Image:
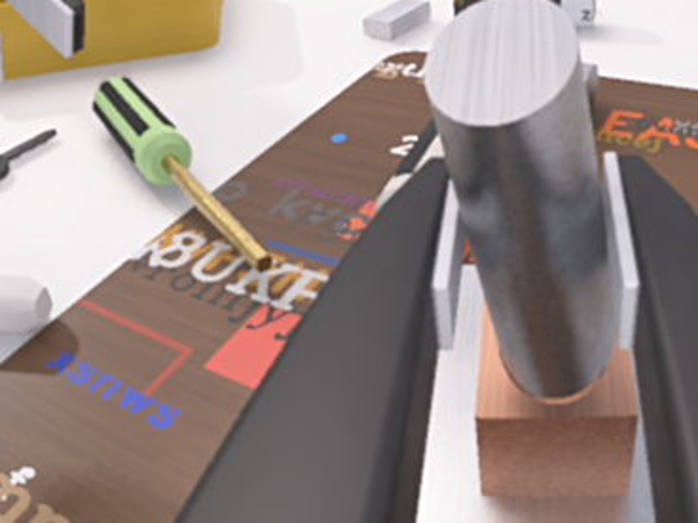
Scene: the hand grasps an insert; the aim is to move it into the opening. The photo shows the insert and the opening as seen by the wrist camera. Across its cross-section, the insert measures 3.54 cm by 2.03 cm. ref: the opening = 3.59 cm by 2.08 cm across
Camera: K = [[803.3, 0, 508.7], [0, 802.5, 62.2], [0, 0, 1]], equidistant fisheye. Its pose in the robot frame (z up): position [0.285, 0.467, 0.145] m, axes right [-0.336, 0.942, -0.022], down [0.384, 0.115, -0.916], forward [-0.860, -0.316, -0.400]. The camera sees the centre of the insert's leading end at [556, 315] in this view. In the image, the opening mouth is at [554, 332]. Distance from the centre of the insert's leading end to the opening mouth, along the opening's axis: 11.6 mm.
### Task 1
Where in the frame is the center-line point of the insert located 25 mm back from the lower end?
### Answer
[532, 200]

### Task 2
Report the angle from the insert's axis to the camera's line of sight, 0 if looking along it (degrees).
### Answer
44

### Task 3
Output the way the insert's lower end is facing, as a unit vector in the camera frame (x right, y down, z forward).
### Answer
[0.18, 0.86, 0.47]

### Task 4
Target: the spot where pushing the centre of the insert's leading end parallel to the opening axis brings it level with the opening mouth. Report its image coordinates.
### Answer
[555, 364]

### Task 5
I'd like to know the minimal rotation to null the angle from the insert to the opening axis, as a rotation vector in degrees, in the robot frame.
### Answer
[-7, -8, 0]

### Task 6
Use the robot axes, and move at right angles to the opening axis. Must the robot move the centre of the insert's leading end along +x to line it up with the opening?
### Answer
no

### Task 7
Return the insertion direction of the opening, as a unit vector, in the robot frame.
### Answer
[0.00, 0.00, -1.00]

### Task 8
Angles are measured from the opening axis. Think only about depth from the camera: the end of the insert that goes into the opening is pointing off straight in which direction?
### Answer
Away from the camera

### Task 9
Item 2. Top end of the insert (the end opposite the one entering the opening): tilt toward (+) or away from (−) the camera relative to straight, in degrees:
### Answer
6°

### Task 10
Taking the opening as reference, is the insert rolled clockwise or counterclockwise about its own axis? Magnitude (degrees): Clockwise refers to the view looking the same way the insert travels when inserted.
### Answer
0 deg

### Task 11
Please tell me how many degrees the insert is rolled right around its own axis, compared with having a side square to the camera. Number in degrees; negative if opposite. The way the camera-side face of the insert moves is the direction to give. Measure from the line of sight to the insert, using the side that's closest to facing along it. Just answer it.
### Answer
-7

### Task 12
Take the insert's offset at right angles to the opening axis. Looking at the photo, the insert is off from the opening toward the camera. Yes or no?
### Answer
Yes

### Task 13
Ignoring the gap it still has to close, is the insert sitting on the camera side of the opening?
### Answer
Yes

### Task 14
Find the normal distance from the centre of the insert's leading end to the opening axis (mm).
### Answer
8.4
